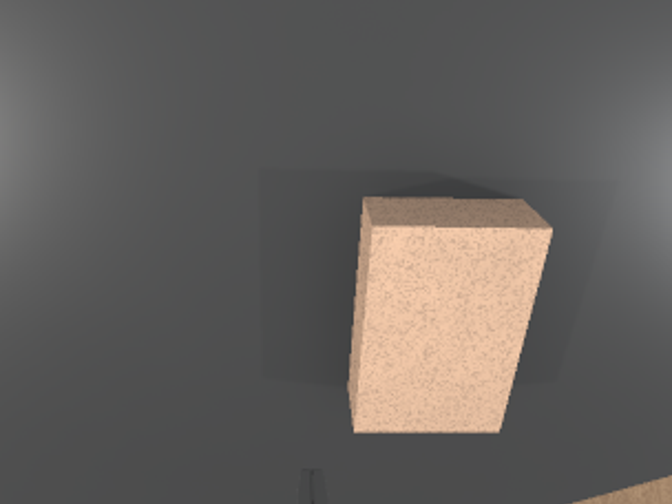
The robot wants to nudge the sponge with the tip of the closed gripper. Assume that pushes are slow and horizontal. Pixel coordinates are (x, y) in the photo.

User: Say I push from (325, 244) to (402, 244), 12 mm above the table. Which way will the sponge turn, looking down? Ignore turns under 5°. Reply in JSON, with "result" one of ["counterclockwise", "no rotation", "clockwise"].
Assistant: {"result": "clockwise"}
